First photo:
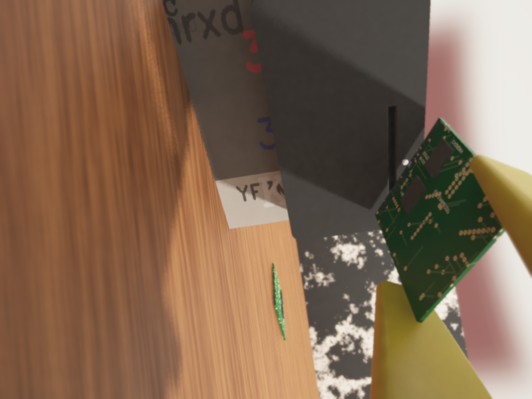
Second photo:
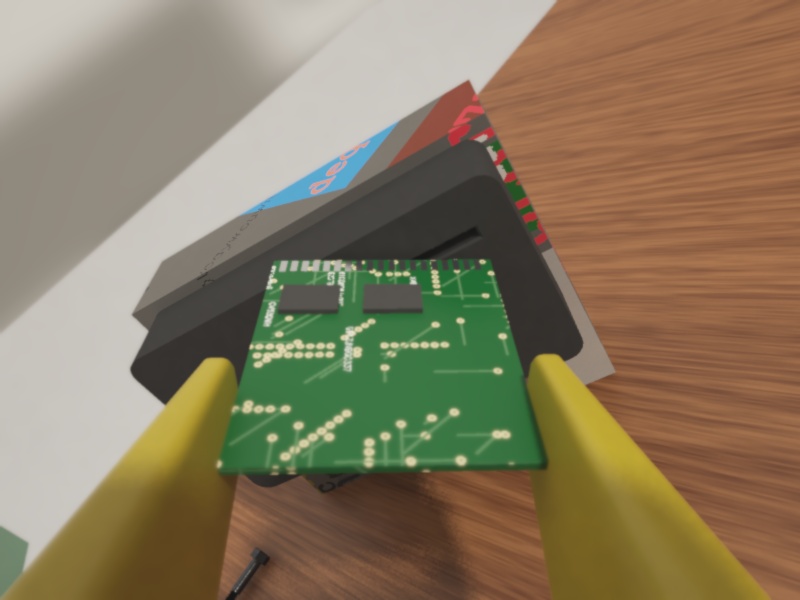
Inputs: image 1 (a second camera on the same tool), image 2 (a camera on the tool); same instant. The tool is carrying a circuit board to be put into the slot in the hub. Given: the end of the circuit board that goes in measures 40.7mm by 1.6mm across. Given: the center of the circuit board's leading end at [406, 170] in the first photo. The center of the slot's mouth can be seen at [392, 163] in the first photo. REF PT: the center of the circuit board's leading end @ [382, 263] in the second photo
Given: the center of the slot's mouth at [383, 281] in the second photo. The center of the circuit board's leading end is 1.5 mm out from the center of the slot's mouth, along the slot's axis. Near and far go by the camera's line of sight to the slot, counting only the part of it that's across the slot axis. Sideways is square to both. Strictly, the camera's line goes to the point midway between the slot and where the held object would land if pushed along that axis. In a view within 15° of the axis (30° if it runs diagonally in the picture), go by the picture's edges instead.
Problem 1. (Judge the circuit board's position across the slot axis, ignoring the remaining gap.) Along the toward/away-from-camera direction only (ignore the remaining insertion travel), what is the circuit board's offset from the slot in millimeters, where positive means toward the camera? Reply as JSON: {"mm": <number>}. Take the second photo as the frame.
{"mm": 5.0}

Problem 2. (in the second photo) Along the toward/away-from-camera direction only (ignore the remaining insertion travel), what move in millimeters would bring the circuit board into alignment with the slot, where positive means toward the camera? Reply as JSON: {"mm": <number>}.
{"mm": -5.0}

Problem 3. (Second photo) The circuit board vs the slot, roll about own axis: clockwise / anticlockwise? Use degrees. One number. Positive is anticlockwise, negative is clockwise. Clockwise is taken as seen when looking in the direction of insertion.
-31

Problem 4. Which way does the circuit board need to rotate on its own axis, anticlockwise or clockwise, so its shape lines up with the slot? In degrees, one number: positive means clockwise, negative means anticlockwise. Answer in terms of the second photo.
-31
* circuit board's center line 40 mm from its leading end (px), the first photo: [451, 246]
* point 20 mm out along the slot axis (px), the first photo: [409, 196]
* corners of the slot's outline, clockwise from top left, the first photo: [388, 107], [395, 106], [395, 211], [389, 211]
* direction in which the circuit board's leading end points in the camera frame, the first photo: [-0.01, -0.57, 0.82]
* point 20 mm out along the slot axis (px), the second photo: [384, 345]
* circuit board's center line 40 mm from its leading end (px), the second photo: [383, 415]
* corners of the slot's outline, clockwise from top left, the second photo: [294, 321], [475, 228], [480, 237], [300, 328]
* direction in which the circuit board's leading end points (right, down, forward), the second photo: [-0.03, -0.57, 0.82]
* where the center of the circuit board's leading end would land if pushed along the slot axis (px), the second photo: [382, 259]
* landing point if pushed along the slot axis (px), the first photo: [405, 167]

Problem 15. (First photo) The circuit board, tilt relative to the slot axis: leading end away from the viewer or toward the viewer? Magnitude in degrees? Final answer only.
0°
